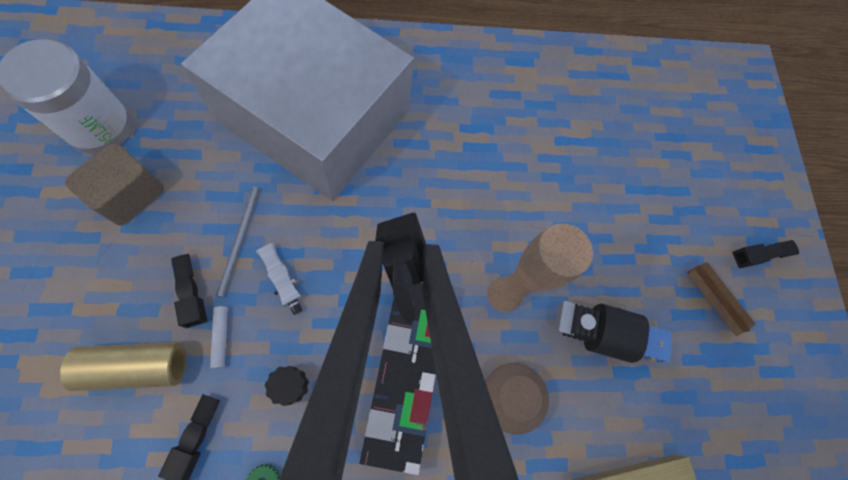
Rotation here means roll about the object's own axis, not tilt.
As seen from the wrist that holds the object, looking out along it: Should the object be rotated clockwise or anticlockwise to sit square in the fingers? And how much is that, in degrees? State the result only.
clockwise, 22°
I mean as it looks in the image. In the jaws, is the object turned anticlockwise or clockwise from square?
anticlockwise
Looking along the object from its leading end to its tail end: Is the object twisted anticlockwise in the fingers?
no
